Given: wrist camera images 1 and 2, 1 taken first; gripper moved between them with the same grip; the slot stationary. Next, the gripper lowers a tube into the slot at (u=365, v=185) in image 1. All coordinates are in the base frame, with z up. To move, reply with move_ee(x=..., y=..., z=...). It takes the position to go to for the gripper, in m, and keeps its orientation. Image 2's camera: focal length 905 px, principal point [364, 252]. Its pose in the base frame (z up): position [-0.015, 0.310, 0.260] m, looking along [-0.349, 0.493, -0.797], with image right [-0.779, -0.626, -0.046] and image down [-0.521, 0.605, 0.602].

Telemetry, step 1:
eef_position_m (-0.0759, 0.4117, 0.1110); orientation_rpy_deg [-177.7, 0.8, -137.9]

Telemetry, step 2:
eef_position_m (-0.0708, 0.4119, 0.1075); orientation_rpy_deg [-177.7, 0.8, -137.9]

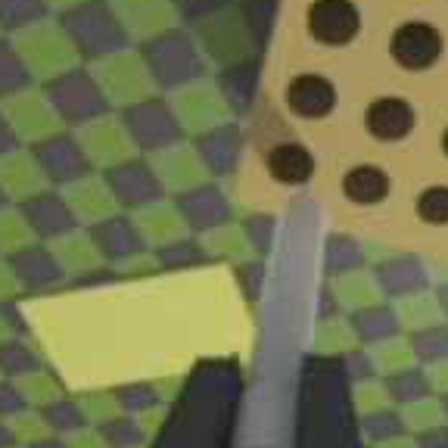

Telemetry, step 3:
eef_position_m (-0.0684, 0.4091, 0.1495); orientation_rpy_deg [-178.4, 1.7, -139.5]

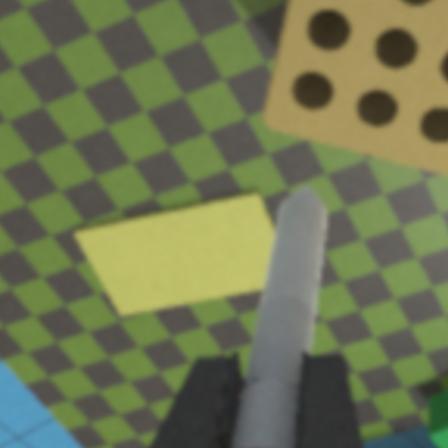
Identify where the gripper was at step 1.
(-0.0759, 0.4117, 0.1110)

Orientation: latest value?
[-178.4, 1.7, -139.5]

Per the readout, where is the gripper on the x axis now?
-0.0684 m

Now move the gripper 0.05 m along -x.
move_ee(x=-0.1184, y=0.4091, z=0.1495)
